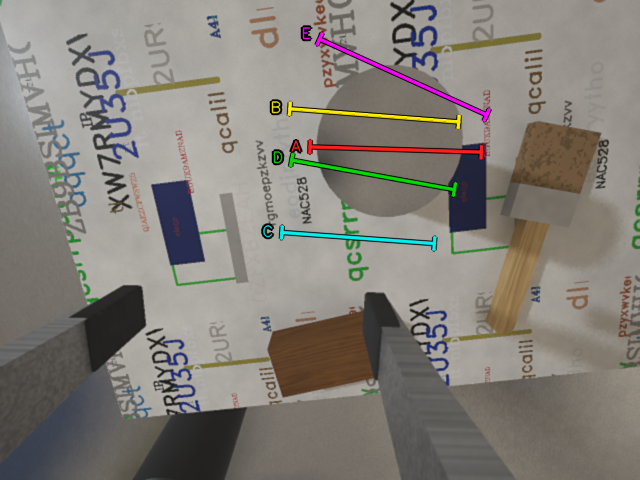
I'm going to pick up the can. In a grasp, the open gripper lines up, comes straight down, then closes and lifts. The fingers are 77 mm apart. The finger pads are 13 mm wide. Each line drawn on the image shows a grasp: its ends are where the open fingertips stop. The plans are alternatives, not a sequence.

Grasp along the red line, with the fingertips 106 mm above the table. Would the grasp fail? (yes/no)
no

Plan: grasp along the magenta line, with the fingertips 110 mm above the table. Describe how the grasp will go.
A finger catches its edge, and pushes it aside.

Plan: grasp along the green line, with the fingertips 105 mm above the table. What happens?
It's held firmly, and lifts cleanly.

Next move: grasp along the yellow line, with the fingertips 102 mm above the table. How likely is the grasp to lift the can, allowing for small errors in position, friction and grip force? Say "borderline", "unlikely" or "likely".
likely
